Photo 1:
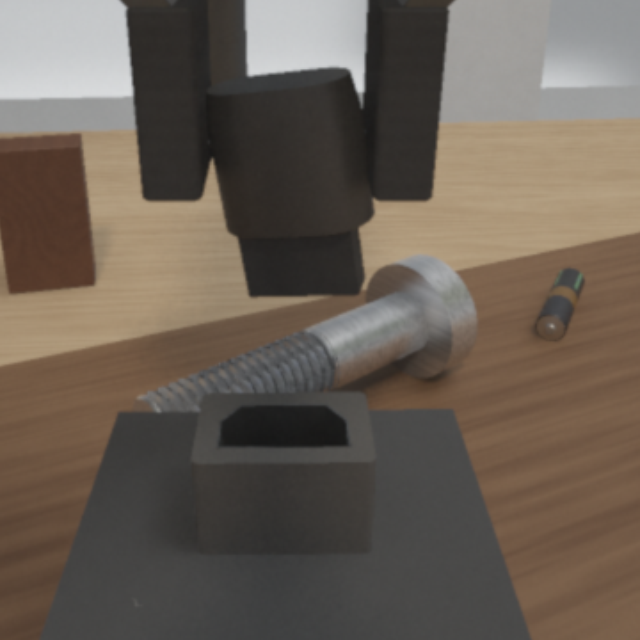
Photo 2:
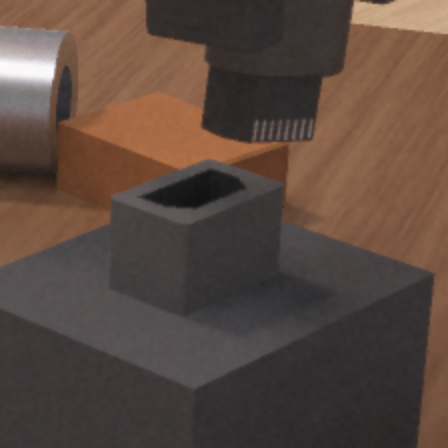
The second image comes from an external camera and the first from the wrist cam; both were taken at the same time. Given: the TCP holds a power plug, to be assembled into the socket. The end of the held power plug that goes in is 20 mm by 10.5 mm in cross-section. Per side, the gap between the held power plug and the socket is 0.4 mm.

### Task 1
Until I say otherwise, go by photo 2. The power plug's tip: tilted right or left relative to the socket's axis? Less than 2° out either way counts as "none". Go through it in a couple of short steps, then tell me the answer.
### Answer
Tip at [263, 134]
10 mm back along its center line: [271, 78]
If it were straight, that would be at [266, 79]
The difference has a component of 5.2 px right
At about 5.75 px/mm, that's 5.2 / 5.75 = 0.9 mm
Its top leans asin(0.9 / 10) = 5° that way, so its tip points left
So: left

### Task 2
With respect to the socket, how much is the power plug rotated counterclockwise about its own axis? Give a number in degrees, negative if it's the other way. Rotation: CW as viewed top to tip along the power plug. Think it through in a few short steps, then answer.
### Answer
Across its tip, its midline runs from [217, 136] to [308, 132]
Matched to the socket, that would run from [227, 140] to [297, 128]
So it's rolled about 15° clockwise
So: -15

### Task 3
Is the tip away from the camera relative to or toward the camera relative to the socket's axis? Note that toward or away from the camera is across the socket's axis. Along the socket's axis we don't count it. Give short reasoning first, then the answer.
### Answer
Photo 2: tip at [263, 134], socket at [197, 190]
Photo 1: tip at [310, 283], socket at [283, 425]
Let g be the gap along the axis, d the offset away from photo 2's camera, and s the offset to the right in photo 2
s ≈ 11.3 mm
In photo 2 it looks 10.2 mm out along the axis: 0.93 g + 0.36 d - 0.01 s = 10.2
In photo 1 it looks 5.1 mm across the axis (right is positive): -0.79 d - 0.62 s = 5.1
Solving: g = 17.0 mm, d = -15.3 mm
So: toward

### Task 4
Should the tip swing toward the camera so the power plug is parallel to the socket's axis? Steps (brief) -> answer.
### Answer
If it were straight, the power plug would be seen about 70° from end-on
It's seen about 77° from end-on
Its top leans 77 - 70 = 7° away from the camera, so its tip points toward the camera
So: no

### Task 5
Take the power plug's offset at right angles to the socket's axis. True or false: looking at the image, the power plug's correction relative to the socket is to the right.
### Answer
False

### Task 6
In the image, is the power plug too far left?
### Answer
No
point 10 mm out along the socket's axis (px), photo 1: [283, 373]
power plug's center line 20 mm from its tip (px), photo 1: [293, 178]
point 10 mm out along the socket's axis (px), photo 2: [200, 139]
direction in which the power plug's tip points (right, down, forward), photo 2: [-0.11, 0.91, 0.40]
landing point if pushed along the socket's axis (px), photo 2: [258, 224]
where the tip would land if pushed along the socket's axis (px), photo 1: [310, 365]
